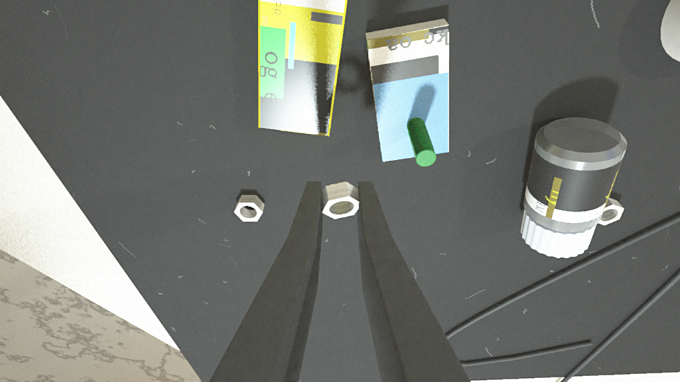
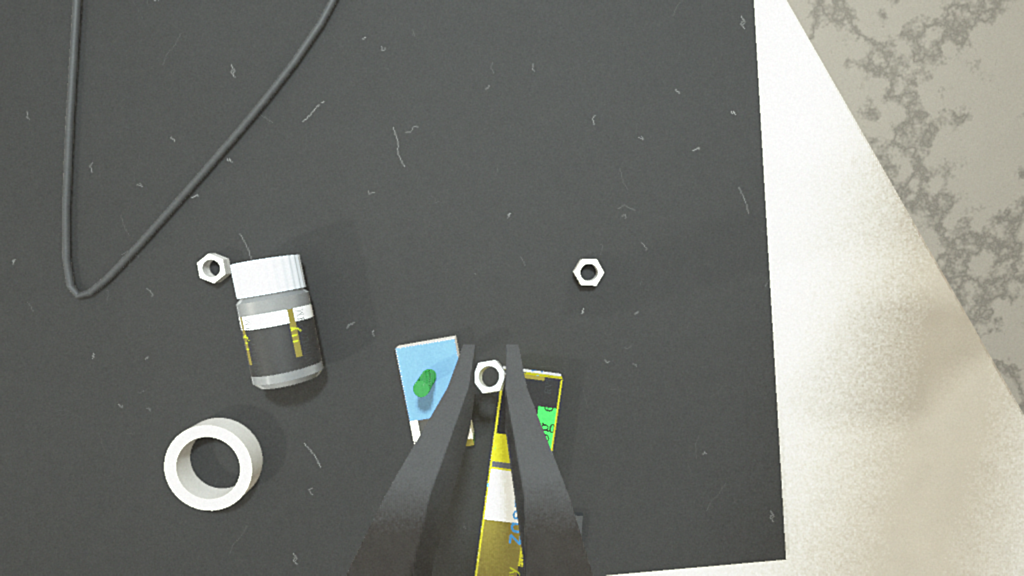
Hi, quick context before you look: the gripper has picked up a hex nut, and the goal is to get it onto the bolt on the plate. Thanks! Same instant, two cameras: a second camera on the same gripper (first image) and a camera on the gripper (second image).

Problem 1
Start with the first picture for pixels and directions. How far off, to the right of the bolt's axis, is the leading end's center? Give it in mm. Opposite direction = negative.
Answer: -26

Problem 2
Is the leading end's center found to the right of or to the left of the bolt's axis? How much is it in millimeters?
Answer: left, 26 mm

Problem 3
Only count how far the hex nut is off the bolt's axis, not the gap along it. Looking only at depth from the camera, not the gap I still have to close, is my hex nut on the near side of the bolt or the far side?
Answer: It's on the far side.

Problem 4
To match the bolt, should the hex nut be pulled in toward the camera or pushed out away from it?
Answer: Pulled in

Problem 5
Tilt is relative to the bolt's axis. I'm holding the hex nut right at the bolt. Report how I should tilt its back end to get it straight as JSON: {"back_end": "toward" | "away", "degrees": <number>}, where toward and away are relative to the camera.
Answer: {"back_end": "toward", "degrees": 17}

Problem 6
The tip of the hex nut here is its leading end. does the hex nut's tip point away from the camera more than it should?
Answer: no

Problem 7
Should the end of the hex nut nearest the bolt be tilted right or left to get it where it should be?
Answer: right

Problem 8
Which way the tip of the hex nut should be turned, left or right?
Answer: It should be turned to the right.
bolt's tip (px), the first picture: [426, 158]
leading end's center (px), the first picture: [338, 192]
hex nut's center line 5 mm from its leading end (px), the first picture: [341, 207]
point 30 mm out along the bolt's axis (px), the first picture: [450, 234]
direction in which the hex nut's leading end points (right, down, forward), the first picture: [-0.16, -0.81, 0.57]
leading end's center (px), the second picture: [492, 377]
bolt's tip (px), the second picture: [421, 389]
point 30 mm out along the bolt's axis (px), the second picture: [404, 415]
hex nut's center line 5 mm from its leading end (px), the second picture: [489, 376]
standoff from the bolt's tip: 8 mm
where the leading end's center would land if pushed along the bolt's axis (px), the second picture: [492, 371]
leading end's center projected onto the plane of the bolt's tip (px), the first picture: [338, 175]

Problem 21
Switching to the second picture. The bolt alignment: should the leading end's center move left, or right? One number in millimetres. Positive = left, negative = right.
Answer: 25

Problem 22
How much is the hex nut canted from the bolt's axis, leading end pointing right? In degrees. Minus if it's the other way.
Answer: 9
